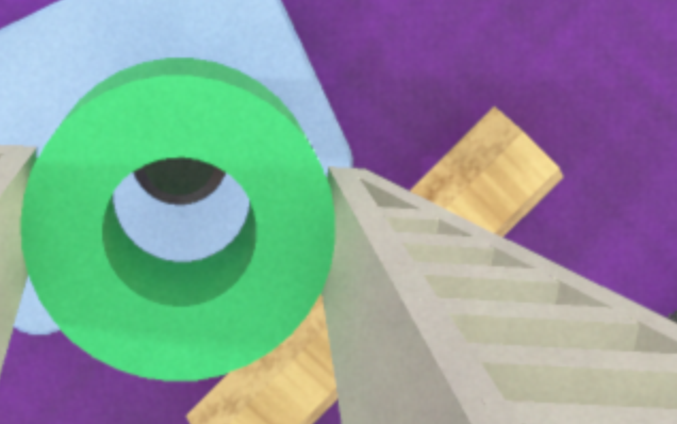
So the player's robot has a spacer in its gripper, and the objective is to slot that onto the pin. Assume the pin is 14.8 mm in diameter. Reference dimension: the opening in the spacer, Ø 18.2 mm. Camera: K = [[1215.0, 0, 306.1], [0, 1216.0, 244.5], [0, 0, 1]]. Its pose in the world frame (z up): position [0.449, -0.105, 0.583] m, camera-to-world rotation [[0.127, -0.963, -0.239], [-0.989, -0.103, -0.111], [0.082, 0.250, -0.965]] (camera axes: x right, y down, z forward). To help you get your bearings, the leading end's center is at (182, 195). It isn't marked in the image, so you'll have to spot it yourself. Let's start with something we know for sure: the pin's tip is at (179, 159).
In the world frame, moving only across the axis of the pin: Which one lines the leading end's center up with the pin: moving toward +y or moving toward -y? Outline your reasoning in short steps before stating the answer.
Move to the right ≈ -0.7 mm, along [0.13, -0.99, 0.00]
Move toward the bottom of the picture ≈ -1.6 mm, along [-0.99, -0.13, 0.00]
y: -0.7 × -0.99 + -1.6 × -0.13 = 0.9 mm
So: +y
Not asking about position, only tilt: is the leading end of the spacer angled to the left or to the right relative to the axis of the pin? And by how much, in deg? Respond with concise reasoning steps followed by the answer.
Leading end at (182, 195)
20 mm back along its center line: (179, 231)
If it were straight, that would be at (179, 231)
The difference has a component of 0.7 px to the right
At about 8.48 px/mm, that's 0.7 / 8.48 = 0.1 mm
Its back end leans asin(0.1 / 20) = 0° that way
So: 0 degrees
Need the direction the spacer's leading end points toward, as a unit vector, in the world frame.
[0.00, 0.00, -1.00]
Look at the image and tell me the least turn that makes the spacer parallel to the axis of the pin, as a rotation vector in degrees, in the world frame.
[0, 0, 0]
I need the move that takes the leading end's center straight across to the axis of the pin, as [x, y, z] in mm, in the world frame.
[1.5, 0.9, 0.0]
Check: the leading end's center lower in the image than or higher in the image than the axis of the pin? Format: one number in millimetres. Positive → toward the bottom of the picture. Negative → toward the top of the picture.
1.6
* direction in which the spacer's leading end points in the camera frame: [-0.09, -0.25, 0.96]
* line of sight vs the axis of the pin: 11 degrees
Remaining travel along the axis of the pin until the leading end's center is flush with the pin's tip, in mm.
Unclear when looking along the axis: about 11 to 30 mm. A side view would settle it.
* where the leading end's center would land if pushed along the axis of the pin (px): (184, 170)
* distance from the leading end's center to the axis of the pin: 1.8 mm
